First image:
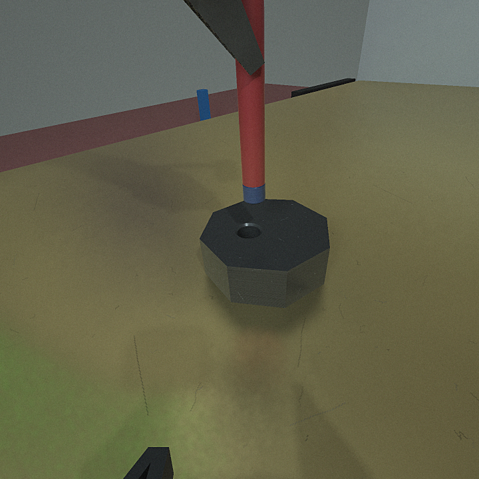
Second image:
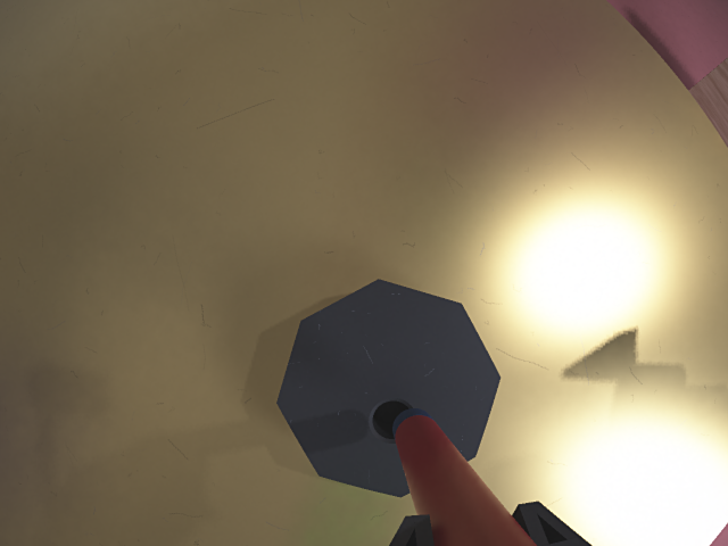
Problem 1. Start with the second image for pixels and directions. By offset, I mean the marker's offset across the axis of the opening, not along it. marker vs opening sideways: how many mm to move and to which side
6.0 mm, left
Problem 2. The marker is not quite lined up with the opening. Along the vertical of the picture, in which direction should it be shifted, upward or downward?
Downward
